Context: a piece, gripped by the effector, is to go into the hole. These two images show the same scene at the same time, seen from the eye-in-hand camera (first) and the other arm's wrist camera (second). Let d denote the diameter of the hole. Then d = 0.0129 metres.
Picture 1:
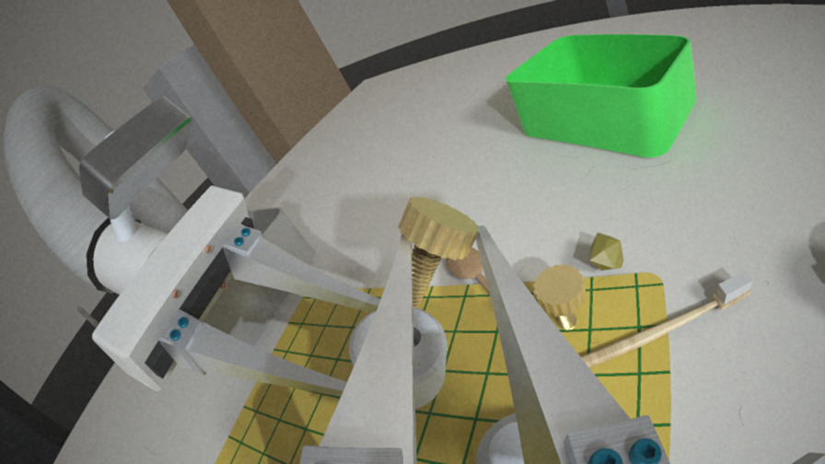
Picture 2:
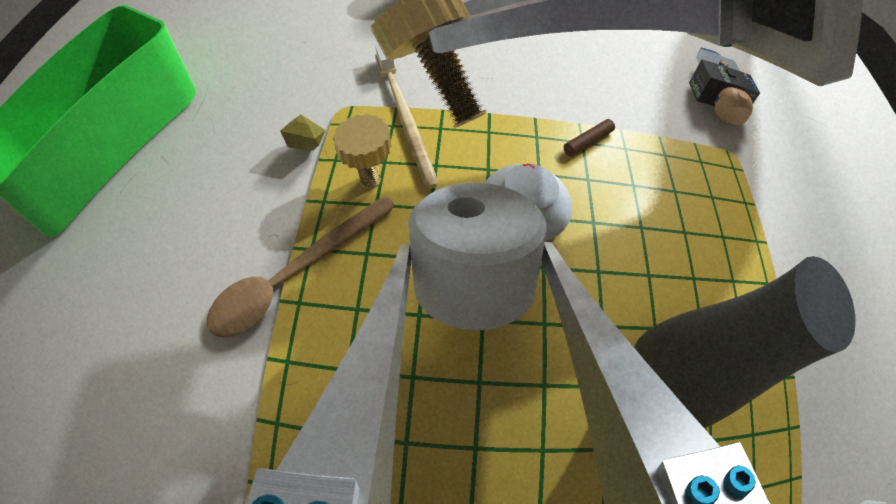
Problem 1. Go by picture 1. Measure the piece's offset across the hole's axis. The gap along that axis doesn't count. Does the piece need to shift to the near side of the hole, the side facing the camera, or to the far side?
far
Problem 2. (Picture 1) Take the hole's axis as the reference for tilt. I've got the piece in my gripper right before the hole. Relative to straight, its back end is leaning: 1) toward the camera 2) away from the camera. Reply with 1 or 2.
2
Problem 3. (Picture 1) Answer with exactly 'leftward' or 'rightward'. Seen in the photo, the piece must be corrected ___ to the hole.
leftward
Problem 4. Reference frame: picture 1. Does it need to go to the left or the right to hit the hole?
left
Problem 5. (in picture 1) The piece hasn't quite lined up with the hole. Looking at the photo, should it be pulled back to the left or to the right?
It should be pulled back to the left.
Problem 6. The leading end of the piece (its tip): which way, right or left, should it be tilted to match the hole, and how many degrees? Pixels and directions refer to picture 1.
Right, 26°
